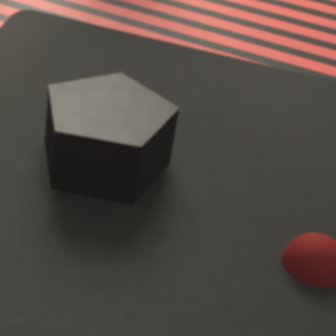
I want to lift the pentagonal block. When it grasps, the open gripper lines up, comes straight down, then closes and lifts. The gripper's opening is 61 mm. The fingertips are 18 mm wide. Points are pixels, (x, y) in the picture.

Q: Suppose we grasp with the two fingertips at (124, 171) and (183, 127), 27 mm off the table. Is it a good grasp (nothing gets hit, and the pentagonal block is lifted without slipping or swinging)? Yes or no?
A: Yes
